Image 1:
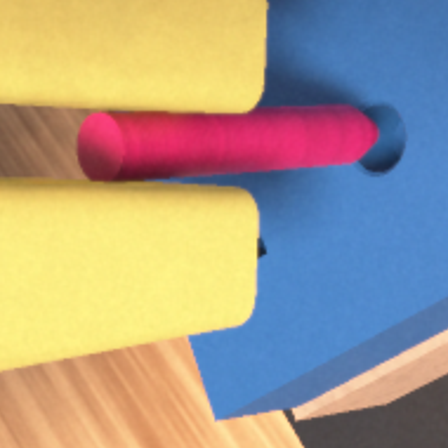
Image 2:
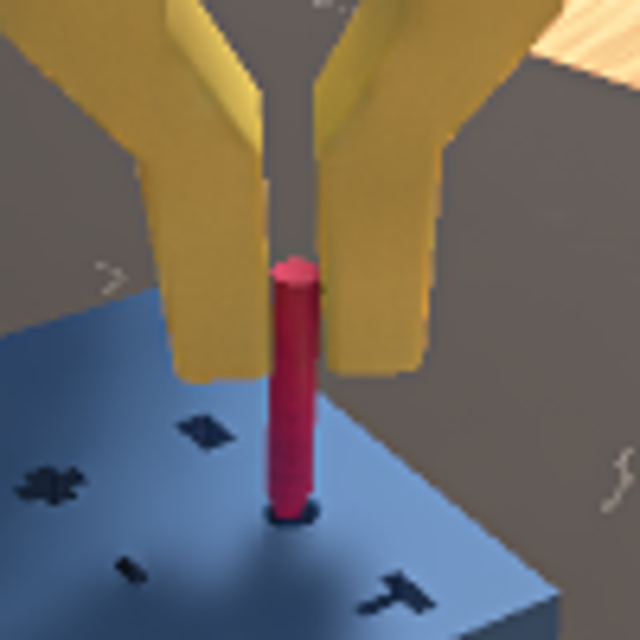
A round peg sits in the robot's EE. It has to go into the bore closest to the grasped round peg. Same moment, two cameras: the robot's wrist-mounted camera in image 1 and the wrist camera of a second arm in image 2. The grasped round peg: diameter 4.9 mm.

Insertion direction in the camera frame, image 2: [0.00, 0.85, 0.52]
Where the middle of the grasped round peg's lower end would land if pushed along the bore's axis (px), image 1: (369, 133)
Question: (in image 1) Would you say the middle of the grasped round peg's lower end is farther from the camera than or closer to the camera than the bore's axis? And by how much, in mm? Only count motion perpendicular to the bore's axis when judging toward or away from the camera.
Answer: Farther, 1 mm
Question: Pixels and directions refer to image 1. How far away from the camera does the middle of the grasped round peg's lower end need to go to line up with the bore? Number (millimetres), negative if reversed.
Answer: -1
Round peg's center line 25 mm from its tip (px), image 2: (296, 309)
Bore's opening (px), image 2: (291, 511)
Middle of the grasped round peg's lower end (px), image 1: (367, 133)
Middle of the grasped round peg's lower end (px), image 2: (287, 513)
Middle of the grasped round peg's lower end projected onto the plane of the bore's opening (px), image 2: (287, 515)
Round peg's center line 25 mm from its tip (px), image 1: (145, 145)
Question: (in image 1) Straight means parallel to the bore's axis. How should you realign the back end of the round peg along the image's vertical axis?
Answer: Tilt it up
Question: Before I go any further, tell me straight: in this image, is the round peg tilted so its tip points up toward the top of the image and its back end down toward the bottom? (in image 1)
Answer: Yes
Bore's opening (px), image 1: (375, 138)
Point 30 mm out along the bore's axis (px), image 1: (106, 123)
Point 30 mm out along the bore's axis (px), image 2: (279, 261)
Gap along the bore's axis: 0 mm
